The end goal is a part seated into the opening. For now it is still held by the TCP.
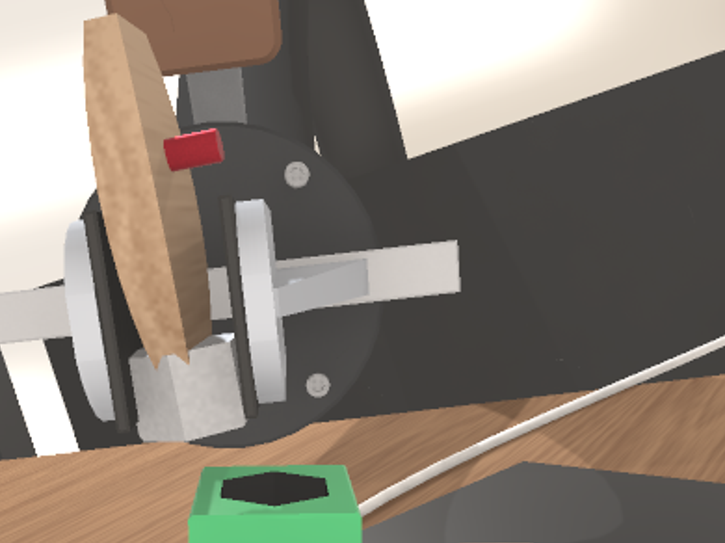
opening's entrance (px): (274, 487)
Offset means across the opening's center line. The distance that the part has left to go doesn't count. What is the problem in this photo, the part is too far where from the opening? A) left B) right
A
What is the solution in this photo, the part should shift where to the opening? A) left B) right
B
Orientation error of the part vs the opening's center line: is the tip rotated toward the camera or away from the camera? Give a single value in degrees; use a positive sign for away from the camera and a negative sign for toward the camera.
-1
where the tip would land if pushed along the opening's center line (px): (202, 492)
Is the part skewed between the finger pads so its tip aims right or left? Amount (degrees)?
right, 4°
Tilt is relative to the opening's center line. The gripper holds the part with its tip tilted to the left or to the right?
The tip is tilted to the right.
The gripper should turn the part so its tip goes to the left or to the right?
So the tip goes to the left.
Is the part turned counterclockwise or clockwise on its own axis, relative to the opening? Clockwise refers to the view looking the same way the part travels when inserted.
clockwise
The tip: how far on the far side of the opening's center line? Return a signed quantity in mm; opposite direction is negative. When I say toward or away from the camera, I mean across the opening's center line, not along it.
-1.0
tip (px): (199, 426)
